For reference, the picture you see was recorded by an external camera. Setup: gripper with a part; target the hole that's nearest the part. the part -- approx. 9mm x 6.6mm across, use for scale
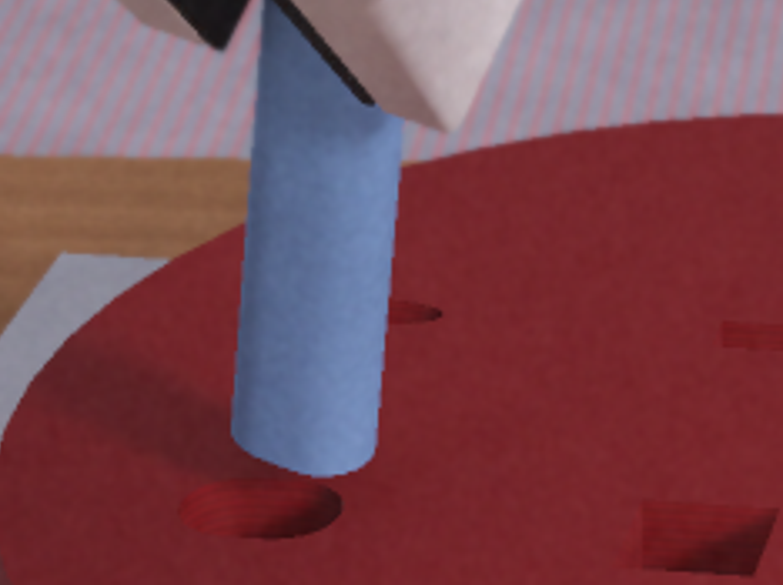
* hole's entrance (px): [260, 507]
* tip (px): [303, 436]
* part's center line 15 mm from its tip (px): [320, 231]
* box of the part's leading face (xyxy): [231, 398, 375, 475]
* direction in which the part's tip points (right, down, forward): [-0.15, 0.88, 0.45]
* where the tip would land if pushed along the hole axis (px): [305, 494]
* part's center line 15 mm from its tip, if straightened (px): [295, 210]
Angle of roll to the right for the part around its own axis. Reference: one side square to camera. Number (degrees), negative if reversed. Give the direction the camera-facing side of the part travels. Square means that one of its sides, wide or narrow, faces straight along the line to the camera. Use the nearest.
-28
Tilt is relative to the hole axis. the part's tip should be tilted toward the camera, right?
yes
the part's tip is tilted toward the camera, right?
no
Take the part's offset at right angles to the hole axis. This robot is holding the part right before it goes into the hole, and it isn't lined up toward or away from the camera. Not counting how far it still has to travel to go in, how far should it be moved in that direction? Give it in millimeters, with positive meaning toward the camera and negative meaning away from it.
+1 mm
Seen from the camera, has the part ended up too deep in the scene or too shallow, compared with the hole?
Too deep
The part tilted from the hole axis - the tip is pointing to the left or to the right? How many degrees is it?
5 deg left
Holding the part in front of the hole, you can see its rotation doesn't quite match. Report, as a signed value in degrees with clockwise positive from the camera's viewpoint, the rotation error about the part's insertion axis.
+16 degrees
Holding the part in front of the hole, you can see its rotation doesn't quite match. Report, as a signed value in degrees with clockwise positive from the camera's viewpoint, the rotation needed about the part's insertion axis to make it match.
-16 degrees
